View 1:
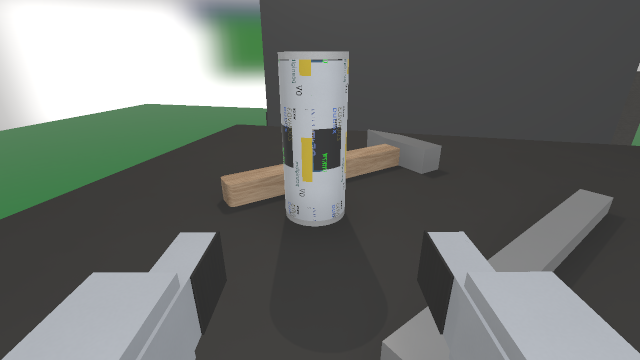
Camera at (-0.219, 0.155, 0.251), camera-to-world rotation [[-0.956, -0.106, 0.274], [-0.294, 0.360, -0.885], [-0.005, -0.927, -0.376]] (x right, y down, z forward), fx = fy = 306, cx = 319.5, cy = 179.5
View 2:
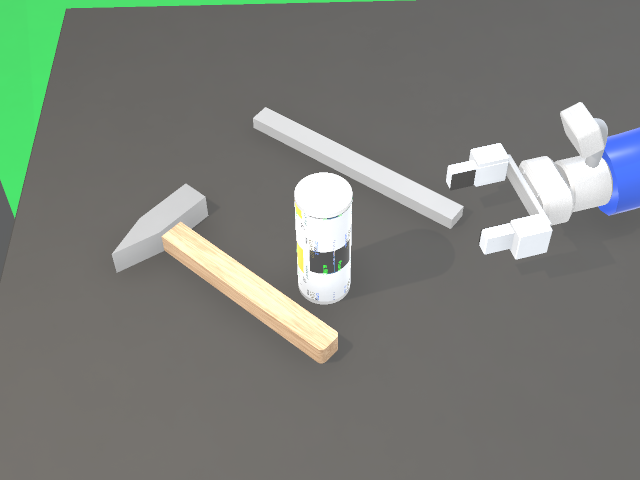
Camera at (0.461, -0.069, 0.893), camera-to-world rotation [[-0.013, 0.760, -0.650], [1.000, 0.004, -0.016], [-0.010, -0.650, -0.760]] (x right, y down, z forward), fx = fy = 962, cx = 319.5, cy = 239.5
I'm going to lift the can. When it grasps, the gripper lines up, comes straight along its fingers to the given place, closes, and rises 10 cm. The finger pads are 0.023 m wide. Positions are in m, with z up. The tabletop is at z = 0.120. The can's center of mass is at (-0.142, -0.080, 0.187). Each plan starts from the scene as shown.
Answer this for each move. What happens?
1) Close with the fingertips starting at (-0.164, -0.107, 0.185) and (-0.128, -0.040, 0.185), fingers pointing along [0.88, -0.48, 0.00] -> It's held firmly, and lifts cleanly.
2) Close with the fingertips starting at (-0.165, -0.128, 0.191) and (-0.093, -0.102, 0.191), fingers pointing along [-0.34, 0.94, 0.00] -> The fingers miss it, and close on air.
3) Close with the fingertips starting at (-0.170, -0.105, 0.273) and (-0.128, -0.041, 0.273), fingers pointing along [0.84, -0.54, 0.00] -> The fingers miss it, and close on air.
